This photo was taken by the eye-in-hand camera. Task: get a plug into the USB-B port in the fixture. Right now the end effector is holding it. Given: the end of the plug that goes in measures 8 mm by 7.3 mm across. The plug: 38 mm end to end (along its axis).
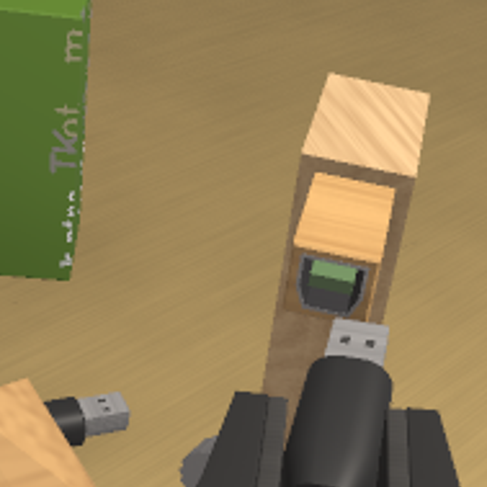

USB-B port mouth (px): [330, 287]
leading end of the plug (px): [359, 342]
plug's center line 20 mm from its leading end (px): [341, 421]
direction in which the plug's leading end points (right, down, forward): [0.14, -0.48, 0.86]
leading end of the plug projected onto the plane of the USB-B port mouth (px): [361, 335]
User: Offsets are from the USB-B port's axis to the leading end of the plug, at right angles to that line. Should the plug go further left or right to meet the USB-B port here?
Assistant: left
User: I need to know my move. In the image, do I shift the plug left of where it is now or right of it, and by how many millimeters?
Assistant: Left of it, 6 mm
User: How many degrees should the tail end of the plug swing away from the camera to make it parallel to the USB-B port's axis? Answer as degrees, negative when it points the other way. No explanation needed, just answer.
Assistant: 3.4
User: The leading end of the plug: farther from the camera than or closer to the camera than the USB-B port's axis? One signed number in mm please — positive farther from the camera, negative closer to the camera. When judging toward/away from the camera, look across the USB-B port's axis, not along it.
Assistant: 7
